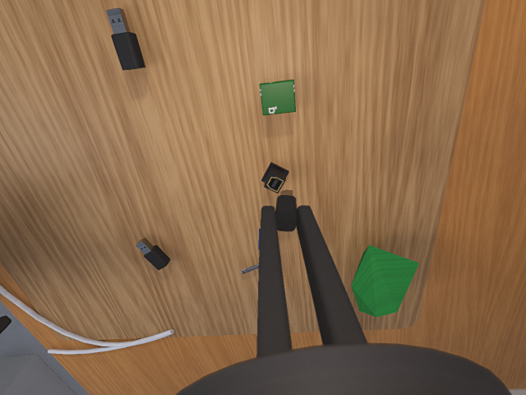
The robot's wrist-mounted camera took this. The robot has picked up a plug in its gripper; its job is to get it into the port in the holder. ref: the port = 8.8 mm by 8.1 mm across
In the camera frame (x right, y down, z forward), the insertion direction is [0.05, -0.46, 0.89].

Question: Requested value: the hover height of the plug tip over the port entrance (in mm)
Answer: 24
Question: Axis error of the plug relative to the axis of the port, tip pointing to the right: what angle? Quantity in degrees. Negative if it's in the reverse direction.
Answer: 3
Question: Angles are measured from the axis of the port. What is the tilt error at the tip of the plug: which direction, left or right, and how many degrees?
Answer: Right, 3°
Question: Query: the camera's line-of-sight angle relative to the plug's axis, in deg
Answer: 26
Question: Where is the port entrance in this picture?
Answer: (274, 183)
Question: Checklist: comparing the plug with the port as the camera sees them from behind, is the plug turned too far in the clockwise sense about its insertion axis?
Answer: No
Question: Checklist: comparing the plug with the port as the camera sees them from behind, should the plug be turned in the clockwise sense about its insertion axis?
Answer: Yes
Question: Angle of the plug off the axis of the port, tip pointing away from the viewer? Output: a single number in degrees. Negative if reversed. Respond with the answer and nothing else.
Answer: 1
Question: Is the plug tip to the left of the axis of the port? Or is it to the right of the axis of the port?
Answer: Right
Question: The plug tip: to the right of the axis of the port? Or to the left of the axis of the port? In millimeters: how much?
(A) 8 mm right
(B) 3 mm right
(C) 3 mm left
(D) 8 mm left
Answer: A
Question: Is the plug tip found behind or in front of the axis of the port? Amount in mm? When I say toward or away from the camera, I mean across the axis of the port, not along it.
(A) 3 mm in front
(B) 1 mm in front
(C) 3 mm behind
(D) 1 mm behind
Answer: A
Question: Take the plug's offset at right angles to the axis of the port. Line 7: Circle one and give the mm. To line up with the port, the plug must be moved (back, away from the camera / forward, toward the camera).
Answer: Back, away from the camera, 3 mm
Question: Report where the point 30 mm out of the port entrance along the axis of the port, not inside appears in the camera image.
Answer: (274, 204)
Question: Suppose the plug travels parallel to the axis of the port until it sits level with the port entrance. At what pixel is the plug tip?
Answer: (285, 179)
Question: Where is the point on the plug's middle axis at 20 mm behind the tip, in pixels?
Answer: (285, 211)
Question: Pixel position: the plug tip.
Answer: (286, 195)
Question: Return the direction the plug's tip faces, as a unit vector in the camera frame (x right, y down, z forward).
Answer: [0.10, -0.44, 0.89]
